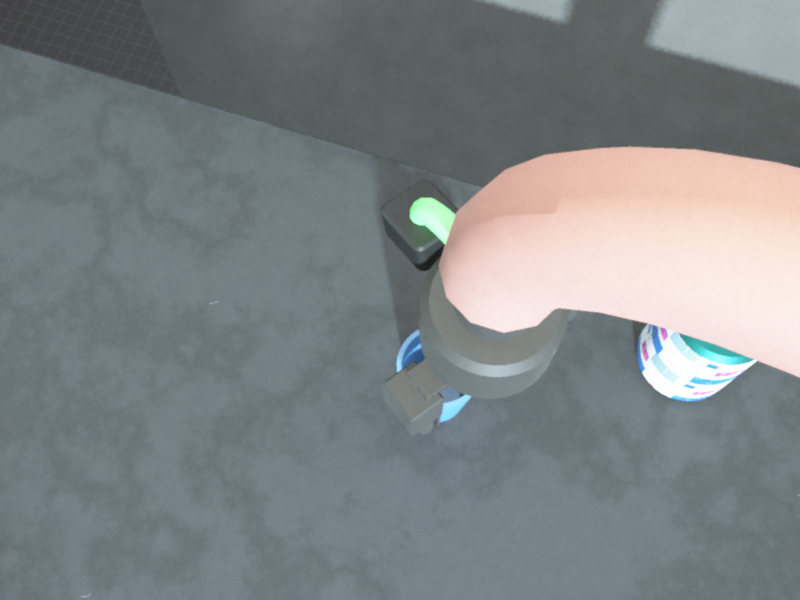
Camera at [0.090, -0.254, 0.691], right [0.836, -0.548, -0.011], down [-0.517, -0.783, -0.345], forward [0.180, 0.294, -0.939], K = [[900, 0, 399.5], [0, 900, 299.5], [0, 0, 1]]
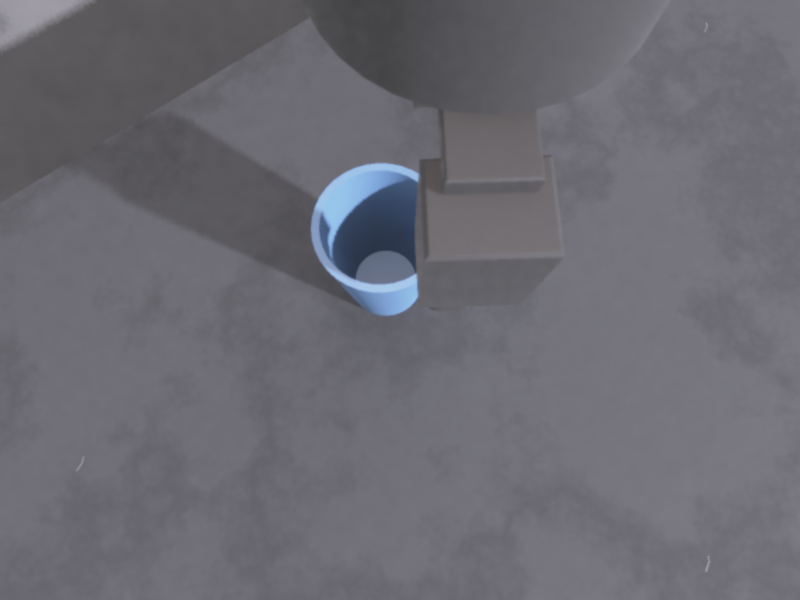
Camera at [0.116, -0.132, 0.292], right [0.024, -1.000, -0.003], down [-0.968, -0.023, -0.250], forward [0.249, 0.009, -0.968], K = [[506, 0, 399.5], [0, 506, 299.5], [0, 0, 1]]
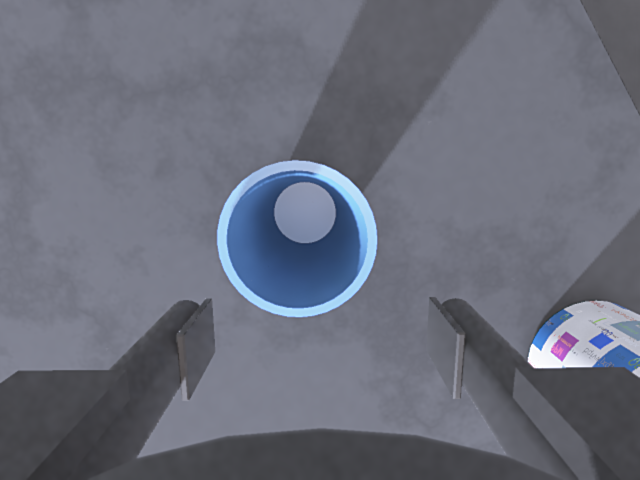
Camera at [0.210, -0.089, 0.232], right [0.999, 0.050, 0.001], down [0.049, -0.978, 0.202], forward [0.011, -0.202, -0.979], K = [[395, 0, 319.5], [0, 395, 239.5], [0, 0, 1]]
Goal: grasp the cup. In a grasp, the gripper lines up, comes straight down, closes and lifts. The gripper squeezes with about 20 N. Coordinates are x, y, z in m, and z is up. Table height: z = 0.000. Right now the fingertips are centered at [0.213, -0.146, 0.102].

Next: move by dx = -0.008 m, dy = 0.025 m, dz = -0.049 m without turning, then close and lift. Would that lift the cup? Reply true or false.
true

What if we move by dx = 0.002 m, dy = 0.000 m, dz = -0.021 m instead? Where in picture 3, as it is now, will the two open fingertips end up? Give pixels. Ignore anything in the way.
[233, 302] and [419, 301]

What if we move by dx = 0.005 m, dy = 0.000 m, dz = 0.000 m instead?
[227, 325] and [440, 324]

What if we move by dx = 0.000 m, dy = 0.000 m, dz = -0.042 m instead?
[238, 287] and [402, 286]

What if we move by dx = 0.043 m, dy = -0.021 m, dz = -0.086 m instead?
[328, 301] and [458, 300]
